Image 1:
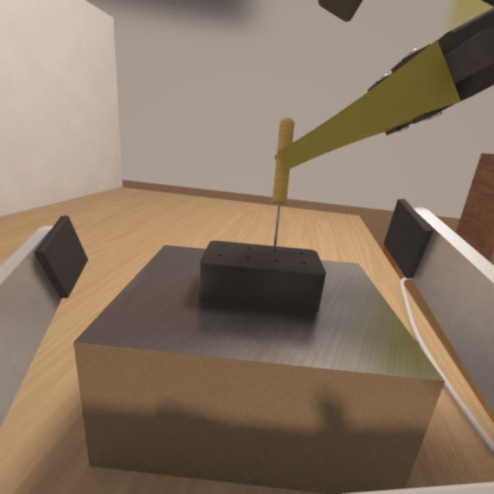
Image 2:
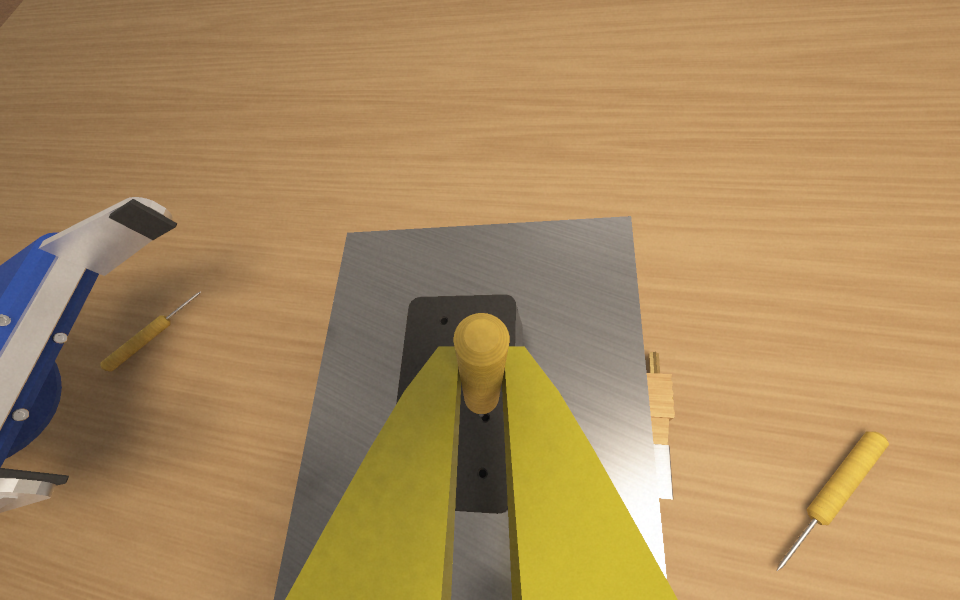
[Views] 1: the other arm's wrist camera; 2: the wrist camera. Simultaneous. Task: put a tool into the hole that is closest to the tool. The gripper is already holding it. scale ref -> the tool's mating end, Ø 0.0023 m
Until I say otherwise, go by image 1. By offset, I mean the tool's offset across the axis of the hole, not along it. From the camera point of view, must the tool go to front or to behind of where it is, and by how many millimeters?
To behind, 1.1 mm

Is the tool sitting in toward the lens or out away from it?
in

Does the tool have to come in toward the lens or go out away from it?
out

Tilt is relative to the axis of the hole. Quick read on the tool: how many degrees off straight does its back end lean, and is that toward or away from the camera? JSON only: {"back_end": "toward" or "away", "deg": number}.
{"back_end": "away", "deg": 10}

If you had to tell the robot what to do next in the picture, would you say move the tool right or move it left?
I'd say move it right.

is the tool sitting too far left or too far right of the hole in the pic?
too far left

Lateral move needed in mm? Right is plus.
0.6 mm
